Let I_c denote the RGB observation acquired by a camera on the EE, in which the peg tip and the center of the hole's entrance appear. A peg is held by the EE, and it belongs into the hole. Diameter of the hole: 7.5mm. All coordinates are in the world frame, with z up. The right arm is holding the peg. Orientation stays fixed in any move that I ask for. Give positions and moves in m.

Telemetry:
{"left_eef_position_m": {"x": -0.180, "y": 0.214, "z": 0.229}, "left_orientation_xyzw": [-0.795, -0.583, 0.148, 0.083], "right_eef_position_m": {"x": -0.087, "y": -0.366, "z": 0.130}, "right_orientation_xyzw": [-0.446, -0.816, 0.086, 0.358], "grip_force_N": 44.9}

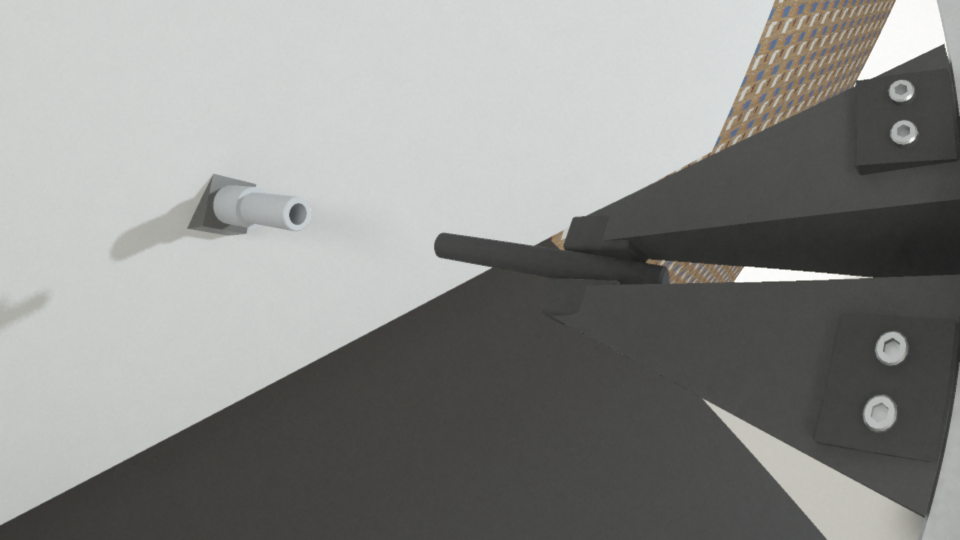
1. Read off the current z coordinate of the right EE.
0.130 m
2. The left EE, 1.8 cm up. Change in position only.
{"x": 0.000, "y": 0.000, "z": 0.018}
